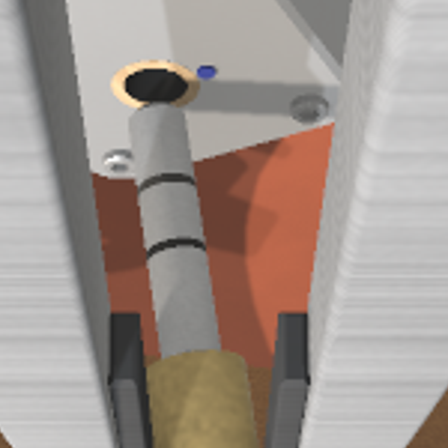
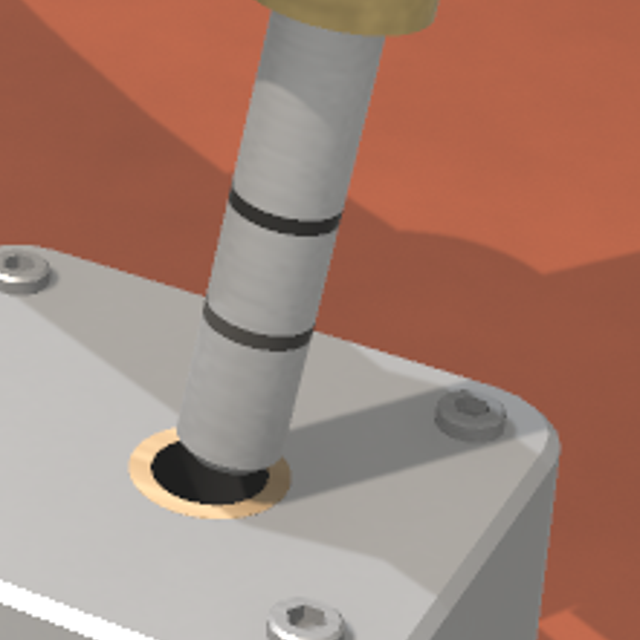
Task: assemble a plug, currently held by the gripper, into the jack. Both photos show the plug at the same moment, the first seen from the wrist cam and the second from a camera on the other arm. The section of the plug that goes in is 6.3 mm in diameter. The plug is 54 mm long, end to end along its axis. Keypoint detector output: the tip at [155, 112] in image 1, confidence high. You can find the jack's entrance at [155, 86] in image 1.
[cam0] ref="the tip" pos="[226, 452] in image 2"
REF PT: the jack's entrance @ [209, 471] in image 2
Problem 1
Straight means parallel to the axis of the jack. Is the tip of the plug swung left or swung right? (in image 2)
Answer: It's swung left.
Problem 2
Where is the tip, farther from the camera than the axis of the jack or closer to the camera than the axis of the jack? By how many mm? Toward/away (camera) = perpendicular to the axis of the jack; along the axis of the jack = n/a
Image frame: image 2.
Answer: closer, 1.2 mm
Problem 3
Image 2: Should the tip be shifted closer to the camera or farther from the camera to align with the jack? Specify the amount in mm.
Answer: farther, 1.2 mm
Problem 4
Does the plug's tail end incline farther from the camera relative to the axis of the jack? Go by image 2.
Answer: yes
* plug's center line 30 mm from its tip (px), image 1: [193, 369]
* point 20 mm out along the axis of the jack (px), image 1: [153, 252]
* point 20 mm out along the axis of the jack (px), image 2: [227, 179]
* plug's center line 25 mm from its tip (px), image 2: [316, 74]
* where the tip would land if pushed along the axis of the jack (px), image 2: [224, 484]
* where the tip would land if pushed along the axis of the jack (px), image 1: [155, 94]
